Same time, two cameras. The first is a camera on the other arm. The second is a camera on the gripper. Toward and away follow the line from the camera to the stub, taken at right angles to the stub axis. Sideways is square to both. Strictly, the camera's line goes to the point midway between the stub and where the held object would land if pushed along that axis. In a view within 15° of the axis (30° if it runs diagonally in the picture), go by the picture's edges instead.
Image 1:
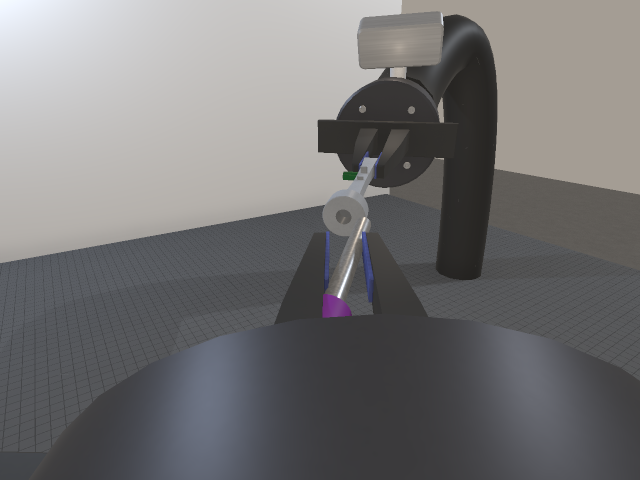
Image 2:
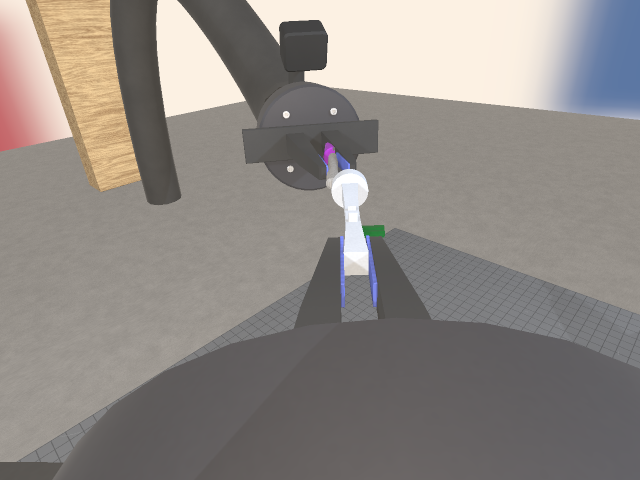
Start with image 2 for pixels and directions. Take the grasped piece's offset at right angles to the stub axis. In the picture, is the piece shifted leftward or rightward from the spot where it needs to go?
It's shifted rightward.
